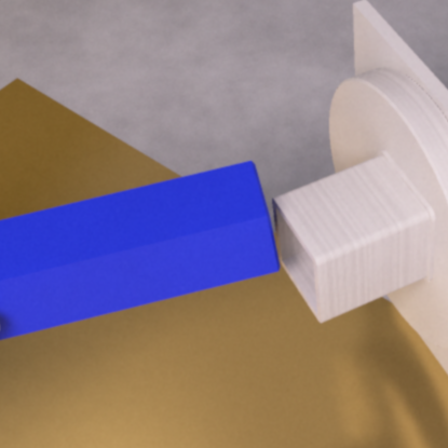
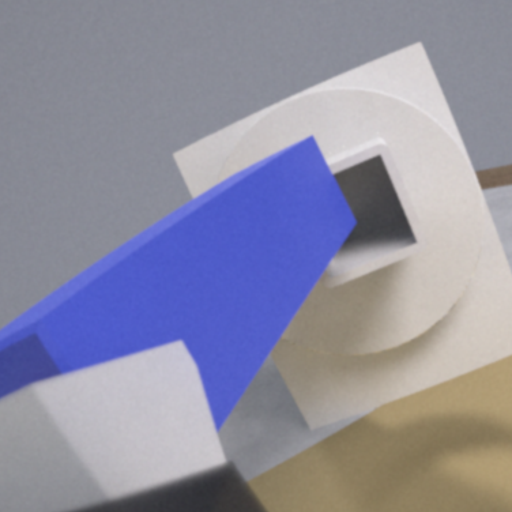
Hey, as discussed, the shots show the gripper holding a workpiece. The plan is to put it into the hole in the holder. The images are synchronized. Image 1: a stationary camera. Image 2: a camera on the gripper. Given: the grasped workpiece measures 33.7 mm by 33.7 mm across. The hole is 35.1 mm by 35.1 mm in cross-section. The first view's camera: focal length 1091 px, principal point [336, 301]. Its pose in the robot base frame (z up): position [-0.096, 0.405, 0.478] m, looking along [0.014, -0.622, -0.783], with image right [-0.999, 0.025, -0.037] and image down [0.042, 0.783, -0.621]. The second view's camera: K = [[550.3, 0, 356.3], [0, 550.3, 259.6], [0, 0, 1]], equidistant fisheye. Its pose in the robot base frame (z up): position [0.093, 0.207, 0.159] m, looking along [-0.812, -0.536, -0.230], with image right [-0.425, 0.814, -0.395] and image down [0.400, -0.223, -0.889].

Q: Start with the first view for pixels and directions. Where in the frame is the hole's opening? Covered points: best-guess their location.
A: [296, 261]
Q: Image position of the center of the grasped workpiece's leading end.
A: [267, 215]
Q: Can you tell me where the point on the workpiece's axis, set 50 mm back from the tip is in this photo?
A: [150, 243]
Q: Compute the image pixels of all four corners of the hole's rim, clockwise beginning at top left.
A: [275, 206], [313, 261], [317, 315], [281, 260]
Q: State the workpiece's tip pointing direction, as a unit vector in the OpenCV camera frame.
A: [0.97, -0.24, 0.08]
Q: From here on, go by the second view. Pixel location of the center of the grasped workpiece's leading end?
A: [294, 196]
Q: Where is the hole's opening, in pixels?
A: [354, 217]
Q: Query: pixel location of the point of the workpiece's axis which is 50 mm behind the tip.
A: [236, 249]
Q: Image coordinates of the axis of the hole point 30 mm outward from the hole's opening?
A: [352, 235]
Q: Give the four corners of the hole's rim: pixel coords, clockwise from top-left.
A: [290, 192], [380, 153], [417, 242], [329, 278]
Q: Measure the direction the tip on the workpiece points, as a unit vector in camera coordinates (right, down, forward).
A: [0.22, -0.39, 0.89]
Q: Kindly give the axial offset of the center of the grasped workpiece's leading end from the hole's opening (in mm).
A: 4.6 mm
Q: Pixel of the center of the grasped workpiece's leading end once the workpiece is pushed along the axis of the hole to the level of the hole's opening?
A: [296, 194]
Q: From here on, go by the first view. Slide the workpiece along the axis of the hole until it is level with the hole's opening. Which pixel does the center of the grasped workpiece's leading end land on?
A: [277, 211]
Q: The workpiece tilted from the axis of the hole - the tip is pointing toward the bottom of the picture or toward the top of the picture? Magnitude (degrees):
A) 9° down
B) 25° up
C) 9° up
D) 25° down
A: A
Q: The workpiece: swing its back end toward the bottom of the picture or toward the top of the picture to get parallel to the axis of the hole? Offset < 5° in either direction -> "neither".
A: Down
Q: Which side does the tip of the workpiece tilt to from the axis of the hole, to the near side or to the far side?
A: Near side
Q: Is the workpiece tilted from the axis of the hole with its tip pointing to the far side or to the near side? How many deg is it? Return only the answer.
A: Near side, 11°
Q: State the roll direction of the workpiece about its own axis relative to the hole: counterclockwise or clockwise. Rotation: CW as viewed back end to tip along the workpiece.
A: Counterclockwise
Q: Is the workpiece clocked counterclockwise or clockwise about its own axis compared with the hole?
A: Counterclockwise
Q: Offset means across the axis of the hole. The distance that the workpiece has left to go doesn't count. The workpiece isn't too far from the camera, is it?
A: No, it isn't.
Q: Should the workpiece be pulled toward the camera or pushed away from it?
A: pushed
